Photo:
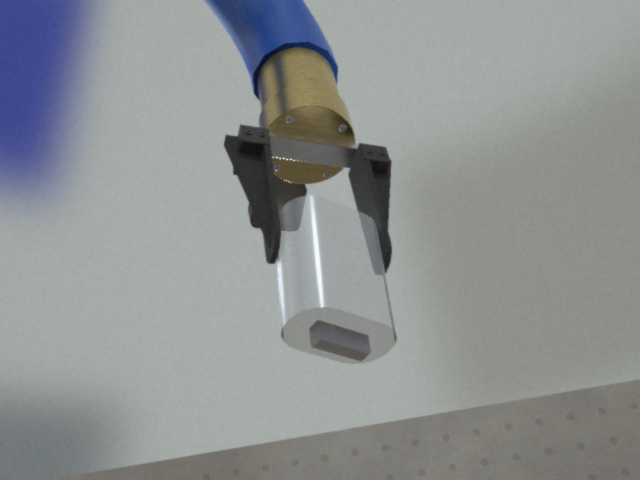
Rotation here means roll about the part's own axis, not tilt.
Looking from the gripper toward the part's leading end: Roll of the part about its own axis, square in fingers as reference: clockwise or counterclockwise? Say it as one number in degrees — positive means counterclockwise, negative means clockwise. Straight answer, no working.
17

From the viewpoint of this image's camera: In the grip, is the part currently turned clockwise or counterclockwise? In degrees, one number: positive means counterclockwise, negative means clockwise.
-17

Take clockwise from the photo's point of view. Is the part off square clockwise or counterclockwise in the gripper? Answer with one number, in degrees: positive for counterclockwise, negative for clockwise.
-17
